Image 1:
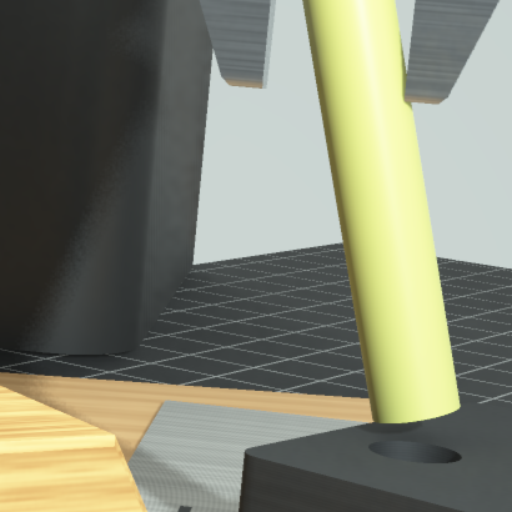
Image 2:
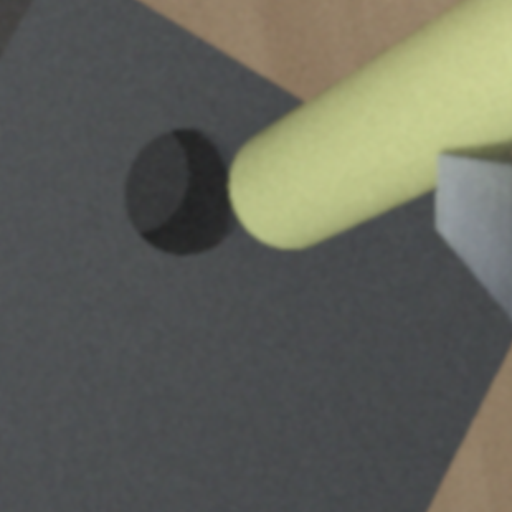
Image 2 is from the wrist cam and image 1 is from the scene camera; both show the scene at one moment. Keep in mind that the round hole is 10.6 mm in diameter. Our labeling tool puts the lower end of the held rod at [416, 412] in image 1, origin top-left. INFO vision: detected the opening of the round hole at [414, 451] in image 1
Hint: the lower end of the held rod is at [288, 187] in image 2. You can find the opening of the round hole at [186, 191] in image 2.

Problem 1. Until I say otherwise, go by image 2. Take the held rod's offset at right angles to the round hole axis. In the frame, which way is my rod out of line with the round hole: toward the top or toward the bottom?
top
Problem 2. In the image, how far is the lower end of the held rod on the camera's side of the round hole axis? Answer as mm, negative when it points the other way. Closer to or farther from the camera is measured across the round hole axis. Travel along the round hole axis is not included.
-7.5
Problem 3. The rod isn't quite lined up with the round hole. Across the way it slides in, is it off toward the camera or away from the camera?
away
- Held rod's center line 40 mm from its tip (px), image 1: [360, 71]
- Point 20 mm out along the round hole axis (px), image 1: [435, 277]
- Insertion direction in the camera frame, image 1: [-0.08, 0.97, 0.21]
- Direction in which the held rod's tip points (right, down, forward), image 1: [0.19, 0.97, 0.16]
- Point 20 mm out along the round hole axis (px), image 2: [266, 215]
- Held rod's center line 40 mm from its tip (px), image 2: [496, 71]
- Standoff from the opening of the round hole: 2.9 mm
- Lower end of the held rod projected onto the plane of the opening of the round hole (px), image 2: [276, 184]
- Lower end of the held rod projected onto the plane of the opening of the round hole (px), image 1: [413, 437]
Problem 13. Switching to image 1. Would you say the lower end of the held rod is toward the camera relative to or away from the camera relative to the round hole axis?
Away
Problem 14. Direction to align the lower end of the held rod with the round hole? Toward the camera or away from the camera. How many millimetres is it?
Toward, 7.9 mm
